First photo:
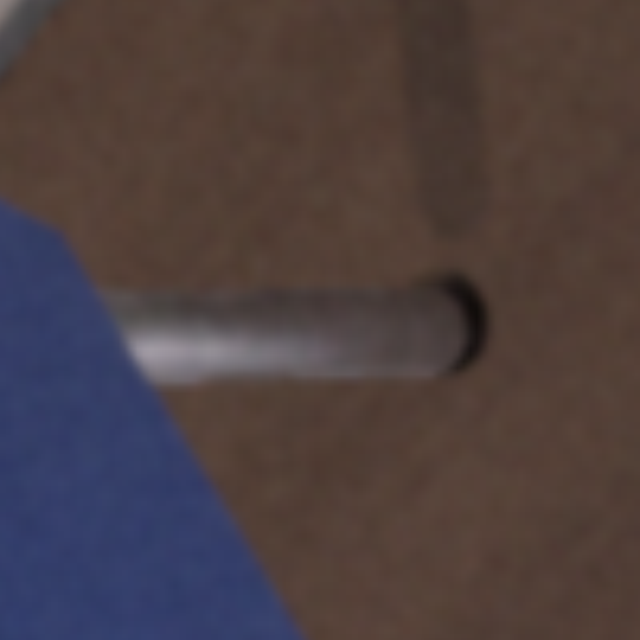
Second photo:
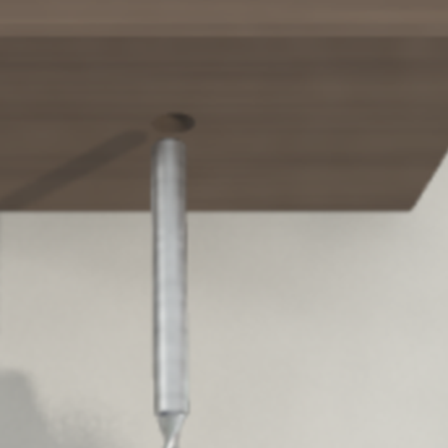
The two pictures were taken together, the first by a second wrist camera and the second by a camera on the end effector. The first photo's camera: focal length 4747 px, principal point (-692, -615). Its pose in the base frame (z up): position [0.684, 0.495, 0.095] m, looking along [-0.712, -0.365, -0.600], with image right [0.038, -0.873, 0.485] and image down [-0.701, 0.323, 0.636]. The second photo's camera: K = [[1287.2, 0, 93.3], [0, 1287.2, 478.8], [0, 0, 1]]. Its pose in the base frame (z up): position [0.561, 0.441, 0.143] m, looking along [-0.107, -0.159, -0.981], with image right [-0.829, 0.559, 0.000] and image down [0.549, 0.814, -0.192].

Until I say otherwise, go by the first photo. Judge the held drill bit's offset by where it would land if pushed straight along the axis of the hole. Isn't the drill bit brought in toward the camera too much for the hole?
Yes

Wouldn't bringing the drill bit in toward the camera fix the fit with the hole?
No

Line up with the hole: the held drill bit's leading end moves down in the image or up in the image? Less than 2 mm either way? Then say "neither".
neither
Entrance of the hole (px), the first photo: (442, 321)
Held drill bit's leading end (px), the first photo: (431, 329)
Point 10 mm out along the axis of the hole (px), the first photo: (306, 324)
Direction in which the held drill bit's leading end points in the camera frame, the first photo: [0.70, 0.12, 0.70]
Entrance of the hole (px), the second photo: (173, 123)
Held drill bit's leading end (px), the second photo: (168, 144)
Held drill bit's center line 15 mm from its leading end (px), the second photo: (170, 290)
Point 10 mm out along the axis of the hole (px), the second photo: (174, 219)
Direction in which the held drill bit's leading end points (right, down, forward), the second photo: [0.00, -0.98, 0.19]
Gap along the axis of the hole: 2.6 mm
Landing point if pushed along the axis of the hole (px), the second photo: (168, 118)
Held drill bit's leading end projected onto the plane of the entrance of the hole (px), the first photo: (466, 329)
